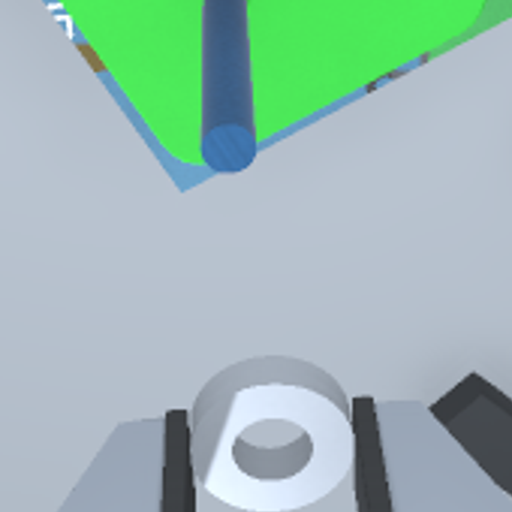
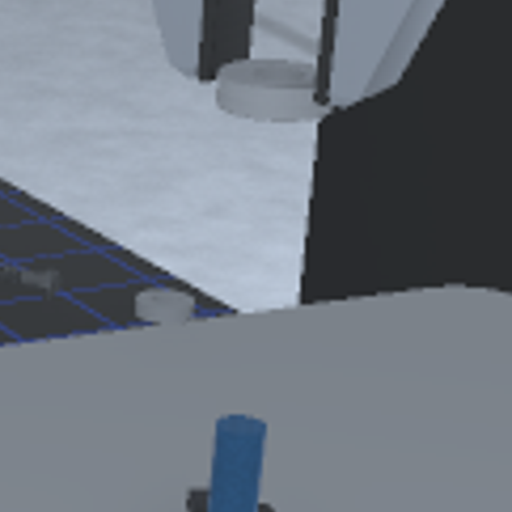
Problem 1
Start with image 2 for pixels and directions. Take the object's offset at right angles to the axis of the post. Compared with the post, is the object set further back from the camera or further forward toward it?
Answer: Further back

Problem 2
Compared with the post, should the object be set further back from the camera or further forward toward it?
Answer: Further forward

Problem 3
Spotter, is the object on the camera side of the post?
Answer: No
